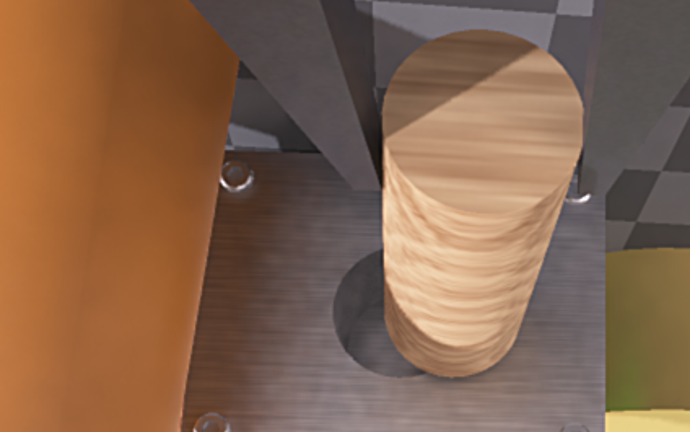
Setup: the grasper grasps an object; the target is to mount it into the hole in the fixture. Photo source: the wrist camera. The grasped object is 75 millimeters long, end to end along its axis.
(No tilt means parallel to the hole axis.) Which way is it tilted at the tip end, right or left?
left

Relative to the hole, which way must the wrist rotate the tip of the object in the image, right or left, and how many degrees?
Right, 4 degrees

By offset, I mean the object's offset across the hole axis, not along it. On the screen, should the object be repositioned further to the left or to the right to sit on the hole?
It should be repositioned further to the left.

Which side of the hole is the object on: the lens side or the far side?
the lens side

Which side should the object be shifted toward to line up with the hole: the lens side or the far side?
the far side
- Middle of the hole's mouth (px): [402, 310]
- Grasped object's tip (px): [453, 310]
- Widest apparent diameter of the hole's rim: 138 px
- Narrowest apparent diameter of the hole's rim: 131 px
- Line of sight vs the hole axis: 17°
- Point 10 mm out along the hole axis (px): [399, 293]
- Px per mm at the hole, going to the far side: 5.3
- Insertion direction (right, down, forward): [-0.06, 0.29, 0.95]
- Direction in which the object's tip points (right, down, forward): [-0.12, 0.30, 0.95]
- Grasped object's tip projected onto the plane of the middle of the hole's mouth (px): [453, 314]
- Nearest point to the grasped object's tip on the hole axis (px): [401, 307]
